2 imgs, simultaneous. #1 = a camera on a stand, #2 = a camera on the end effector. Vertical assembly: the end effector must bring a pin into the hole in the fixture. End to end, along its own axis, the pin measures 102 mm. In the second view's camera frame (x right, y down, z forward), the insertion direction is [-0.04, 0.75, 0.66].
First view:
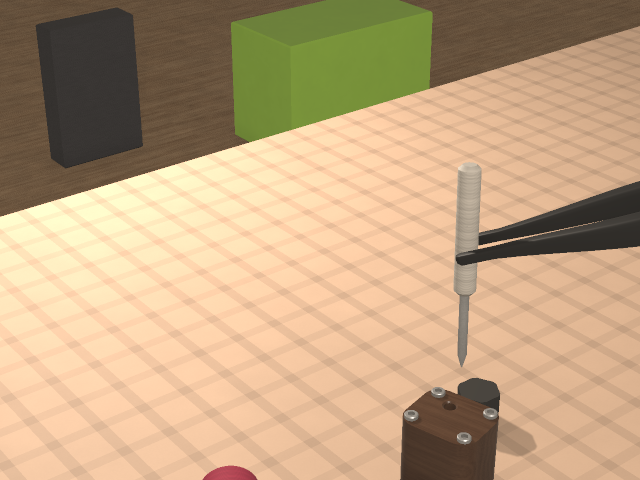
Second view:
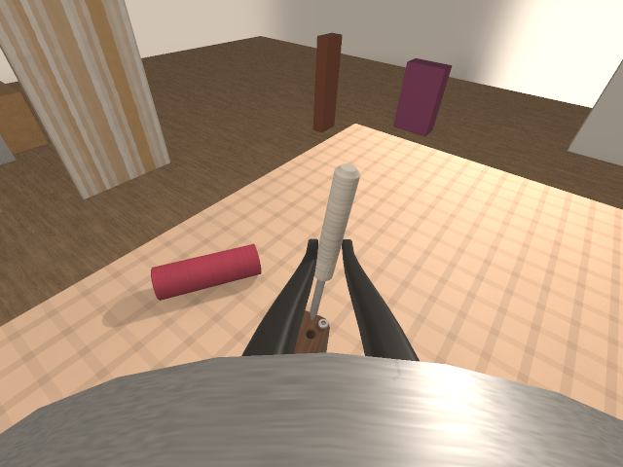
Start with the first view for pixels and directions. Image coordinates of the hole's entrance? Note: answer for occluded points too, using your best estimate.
[449, 405]

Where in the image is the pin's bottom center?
[461, 366]

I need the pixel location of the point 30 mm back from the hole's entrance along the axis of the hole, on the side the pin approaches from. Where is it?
[453, 354]

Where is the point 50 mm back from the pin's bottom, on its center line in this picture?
[465, 270]

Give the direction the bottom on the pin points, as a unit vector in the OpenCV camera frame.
[0.01, 0.93, 0.38]

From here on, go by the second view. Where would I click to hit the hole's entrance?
[310, 334]

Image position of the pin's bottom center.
[311, 319]

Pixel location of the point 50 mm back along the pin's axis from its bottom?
[326, 260]

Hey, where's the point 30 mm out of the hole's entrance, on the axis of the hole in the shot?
[312, 306]

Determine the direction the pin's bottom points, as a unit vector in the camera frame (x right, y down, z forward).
[-0.14, 0.76, 0.63]

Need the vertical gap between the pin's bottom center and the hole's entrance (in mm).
23.5 mm

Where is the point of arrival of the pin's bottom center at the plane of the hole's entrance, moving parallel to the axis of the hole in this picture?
[310, 340]

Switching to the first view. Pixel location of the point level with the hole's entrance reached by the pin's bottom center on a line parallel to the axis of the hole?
[458, 407]

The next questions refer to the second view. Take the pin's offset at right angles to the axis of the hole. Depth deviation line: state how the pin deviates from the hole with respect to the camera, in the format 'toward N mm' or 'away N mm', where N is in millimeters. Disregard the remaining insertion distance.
toward 4.5 mm

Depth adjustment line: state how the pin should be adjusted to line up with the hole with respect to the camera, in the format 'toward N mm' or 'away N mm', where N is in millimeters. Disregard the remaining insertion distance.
away 4.5 mm

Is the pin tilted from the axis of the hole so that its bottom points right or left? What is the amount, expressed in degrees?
left, 6 degrees

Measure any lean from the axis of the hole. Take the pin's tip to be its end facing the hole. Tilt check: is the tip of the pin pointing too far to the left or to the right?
left

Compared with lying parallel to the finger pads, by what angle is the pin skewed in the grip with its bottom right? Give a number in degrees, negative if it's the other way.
-10

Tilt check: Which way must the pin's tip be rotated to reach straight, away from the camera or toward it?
The tip must be rotated 2° away from the camera.

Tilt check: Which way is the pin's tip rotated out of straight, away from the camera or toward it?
The tip is rotated 2° toward the camera.

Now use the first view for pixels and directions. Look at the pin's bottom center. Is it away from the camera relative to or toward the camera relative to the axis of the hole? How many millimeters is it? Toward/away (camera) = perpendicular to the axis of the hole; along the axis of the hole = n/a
toward, 0.7 mm

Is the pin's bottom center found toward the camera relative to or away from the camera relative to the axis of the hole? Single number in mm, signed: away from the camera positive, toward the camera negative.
-0.7
